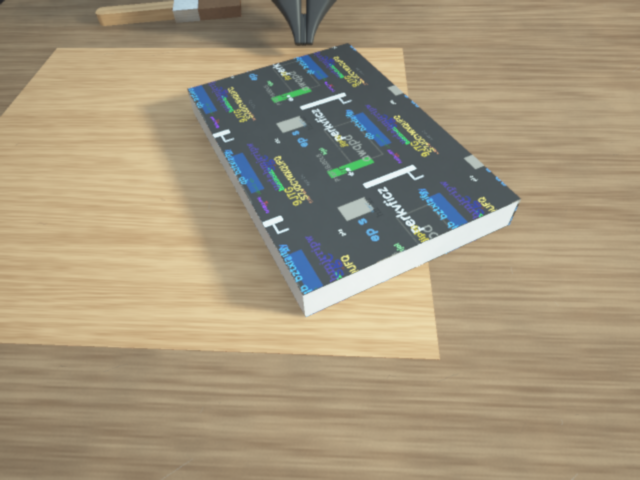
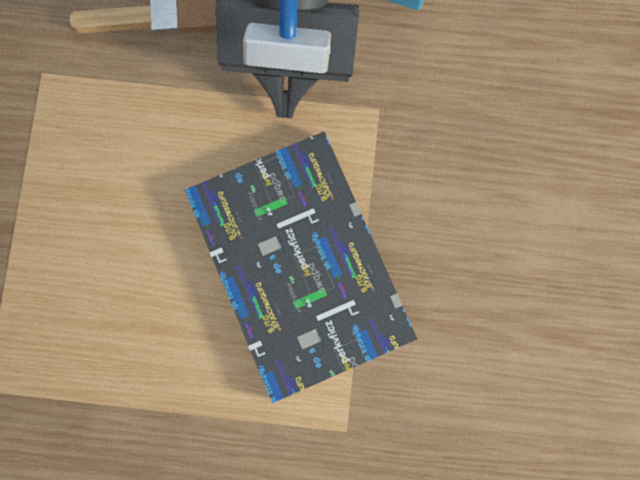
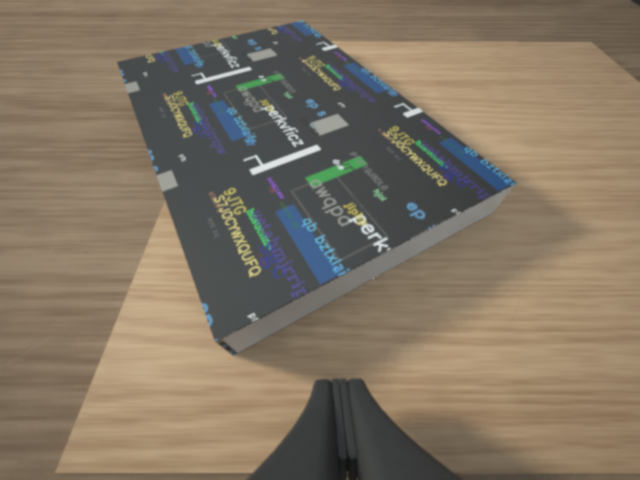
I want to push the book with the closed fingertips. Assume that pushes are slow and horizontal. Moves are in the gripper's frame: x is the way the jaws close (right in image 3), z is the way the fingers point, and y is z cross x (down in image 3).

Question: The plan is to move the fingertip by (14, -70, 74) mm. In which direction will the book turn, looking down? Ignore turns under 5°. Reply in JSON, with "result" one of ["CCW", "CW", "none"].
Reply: {"result": "CCW"}

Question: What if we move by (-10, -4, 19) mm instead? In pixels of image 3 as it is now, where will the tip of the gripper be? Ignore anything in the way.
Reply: (310, 344)

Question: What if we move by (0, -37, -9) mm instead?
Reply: (342, 294)
